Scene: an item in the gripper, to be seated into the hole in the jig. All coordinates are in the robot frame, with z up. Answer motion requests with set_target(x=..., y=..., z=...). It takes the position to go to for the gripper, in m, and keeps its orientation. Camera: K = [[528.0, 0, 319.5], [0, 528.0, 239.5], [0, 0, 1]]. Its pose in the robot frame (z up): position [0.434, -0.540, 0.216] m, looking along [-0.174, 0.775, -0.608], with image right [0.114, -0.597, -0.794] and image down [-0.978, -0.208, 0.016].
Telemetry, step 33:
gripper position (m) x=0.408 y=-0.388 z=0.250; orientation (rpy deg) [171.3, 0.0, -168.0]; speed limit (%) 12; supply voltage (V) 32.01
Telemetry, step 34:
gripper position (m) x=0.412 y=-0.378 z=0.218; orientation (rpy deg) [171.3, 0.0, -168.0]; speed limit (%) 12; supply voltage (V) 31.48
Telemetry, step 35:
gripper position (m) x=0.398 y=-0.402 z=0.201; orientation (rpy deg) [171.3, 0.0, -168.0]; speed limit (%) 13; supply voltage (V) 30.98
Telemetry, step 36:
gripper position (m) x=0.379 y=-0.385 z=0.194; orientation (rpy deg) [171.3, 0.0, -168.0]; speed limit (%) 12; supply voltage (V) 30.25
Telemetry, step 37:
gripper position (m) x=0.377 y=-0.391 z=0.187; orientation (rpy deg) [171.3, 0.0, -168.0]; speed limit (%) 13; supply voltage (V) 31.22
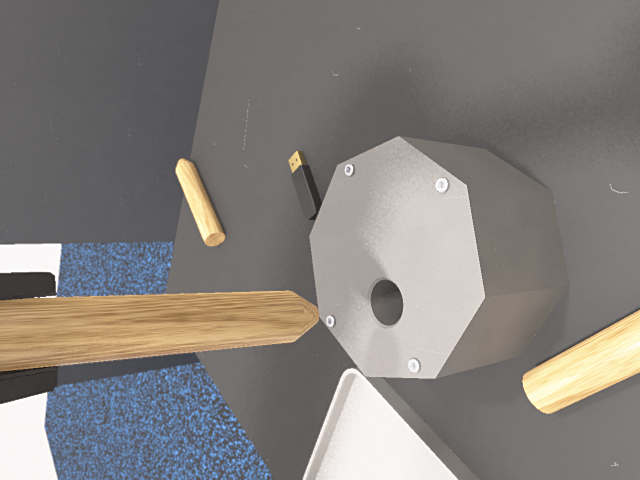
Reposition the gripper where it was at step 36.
set_target(x=0.379, y=-0.385, z=0.194)
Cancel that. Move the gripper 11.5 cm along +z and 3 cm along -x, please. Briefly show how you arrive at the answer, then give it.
Now at x=0.377 y=-0.391 z=0.187
Move by x=-0.030 y=0.000 z=0.115
x: 0.377 - 0.030 = 0.347
y: -0.391 + 0.000 = -0.391
z: 0.187 + 0.115 = 0.302
Final answer: set_target(x=0.347, y=-0.391, z=0.302)
